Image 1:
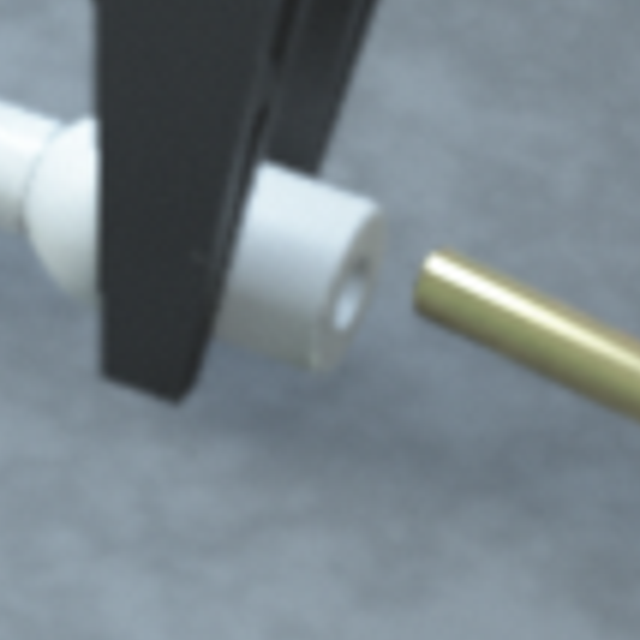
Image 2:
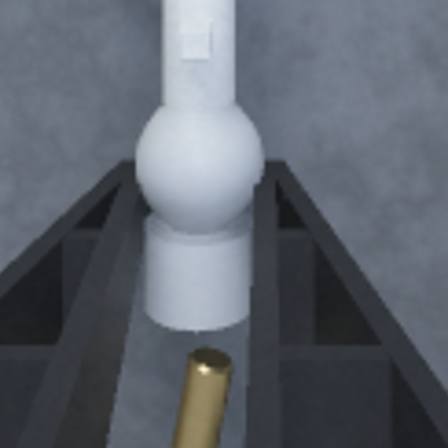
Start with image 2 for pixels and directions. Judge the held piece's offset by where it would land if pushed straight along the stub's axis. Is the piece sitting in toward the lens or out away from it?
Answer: out
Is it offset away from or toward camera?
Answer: Away
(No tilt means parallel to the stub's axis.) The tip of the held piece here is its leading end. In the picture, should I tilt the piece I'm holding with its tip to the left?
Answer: Yes
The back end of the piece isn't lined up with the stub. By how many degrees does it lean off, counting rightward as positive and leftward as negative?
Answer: -11°
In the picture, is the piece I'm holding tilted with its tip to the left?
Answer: No
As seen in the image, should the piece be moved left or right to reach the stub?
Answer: Right
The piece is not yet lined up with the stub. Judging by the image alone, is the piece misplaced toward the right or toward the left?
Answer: Toward the left
